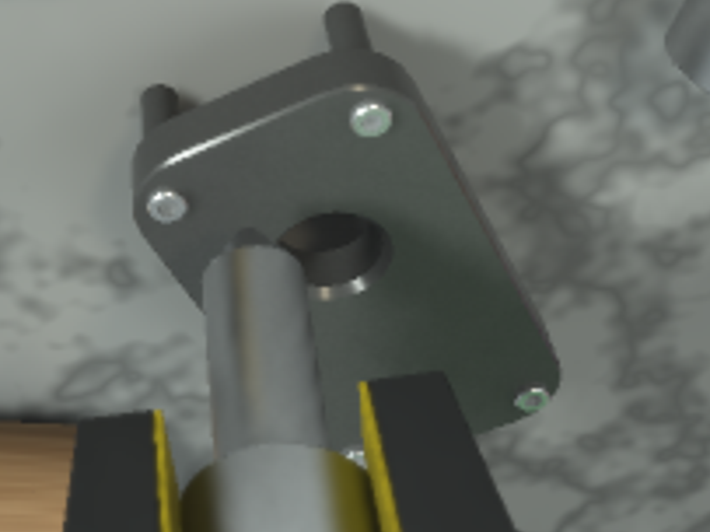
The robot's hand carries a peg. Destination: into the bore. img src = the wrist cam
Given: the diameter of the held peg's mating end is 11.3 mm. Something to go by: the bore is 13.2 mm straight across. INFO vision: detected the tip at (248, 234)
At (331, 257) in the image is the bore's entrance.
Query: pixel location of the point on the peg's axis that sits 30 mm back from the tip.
(274, 469)
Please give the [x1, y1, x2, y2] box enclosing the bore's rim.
[279, 219, 383, 293]
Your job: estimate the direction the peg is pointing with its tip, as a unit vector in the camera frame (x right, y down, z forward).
[-0.03, -0.61, 0.79]
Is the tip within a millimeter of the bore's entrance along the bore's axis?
No
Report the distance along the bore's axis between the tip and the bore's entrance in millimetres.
8.6 mm
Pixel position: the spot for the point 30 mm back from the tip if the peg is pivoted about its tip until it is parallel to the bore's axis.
(281, 463)
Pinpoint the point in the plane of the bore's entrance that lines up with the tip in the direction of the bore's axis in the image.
(240, 182)
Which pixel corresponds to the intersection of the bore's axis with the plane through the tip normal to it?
(342, 309)
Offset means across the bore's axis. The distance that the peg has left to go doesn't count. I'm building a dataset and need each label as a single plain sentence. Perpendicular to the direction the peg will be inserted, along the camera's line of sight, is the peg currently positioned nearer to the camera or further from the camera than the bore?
It is positioned nearer to the camera.
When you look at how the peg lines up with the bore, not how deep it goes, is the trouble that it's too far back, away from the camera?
No
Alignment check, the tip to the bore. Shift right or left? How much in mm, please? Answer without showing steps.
Right, 9.2 mm
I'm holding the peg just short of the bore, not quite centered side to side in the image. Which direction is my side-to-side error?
Leftward.
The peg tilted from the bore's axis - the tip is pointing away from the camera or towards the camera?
Towards
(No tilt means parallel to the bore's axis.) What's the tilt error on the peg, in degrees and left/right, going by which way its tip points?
2° right
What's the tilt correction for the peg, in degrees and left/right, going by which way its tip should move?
2° left
